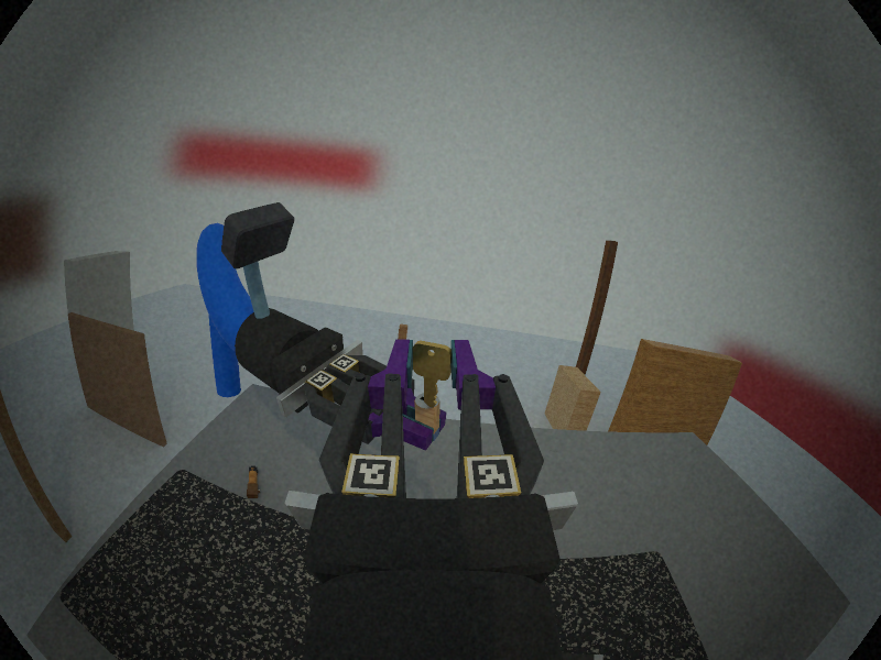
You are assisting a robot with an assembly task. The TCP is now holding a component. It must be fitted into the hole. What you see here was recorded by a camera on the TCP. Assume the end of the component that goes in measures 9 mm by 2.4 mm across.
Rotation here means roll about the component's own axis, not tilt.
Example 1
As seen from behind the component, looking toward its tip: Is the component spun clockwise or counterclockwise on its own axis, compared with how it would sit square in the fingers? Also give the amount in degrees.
clockwise, 19°
